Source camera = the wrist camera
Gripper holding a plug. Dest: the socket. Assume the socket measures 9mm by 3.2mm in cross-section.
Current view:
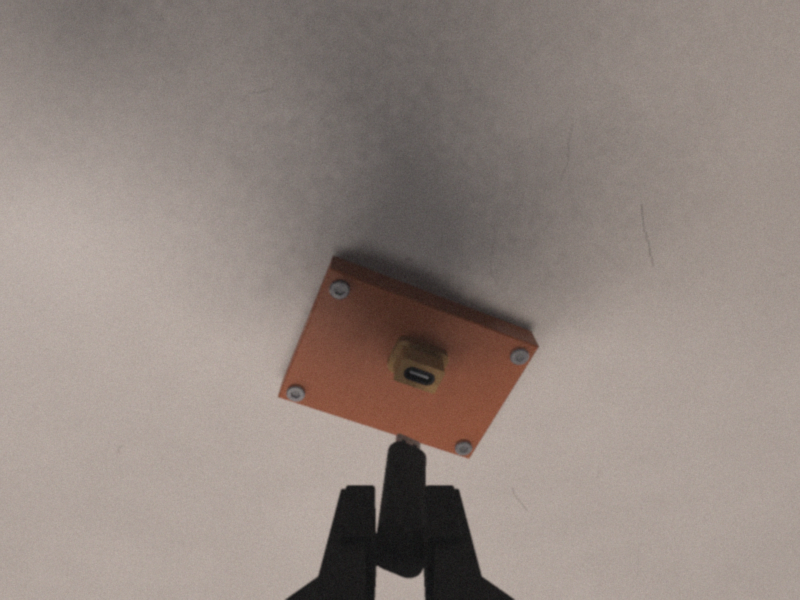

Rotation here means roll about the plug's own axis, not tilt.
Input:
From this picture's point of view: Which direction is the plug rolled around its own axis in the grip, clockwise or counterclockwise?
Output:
Clockwise

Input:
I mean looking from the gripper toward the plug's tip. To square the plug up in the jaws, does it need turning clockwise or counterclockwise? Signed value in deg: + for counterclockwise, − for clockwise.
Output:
+25

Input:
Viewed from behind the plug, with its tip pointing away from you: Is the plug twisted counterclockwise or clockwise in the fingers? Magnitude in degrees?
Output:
Clockwise, 25°

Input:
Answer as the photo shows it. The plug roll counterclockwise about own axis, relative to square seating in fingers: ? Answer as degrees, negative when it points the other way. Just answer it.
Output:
-25
